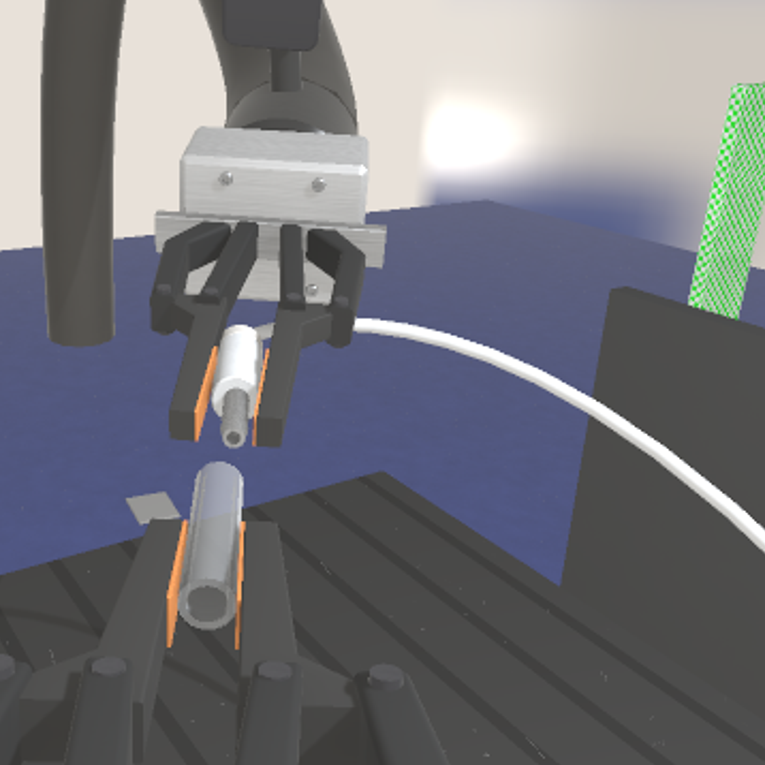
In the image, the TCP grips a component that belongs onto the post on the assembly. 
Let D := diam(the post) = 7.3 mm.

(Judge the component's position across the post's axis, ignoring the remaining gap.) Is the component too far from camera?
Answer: No
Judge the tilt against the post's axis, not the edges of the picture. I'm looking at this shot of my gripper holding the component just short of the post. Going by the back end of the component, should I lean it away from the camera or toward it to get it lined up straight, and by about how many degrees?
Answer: Away from the camera, 2°
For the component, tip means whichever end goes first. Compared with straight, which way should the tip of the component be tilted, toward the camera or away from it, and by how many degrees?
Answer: Toward the camera, 2°
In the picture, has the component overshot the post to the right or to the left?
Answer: It has overshot to the left.
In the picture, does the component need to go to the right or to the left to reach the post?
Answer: It needs to go to the right.
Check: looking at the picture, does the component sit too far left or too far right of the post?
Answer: Too far left
